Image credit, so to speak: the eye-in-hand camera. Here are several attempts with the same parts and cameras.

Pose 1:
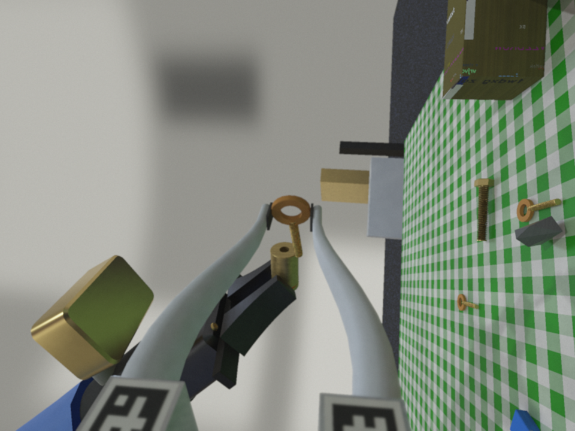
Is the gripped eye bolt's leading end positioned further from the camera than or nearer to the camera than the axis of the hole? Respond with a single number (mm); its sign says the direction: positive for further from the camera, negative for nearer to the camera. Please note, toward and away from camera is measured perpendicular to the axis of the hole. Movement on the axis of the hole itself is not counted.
-6.6
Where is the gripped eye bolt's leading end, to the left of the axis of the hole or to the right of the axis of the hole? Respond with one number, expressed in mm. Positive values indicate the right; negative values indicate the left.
8.6
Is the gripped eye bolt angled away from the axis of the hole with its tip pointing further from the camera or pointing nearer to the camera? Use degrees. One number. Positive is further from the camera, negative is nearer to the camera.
20
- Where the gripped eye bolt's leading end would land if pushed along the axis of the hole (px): [298, 255]

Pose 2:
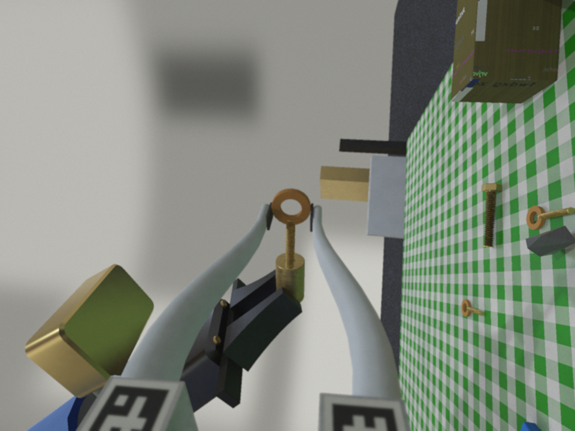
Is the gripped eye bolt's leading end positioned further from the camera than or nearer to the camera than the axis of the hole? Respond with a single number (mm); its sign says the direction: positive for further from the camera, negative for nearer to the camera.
-7.9
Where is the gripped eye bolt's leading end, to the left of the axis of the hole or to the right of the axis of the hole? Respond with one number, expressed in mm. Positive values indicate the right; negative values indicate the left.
-0.3
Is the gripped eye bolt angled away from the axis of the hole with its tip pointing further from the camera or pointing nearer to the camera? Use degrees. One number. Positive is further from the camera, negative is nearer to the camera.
2
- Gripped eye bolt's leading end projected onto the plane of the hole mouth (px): [289, 269]
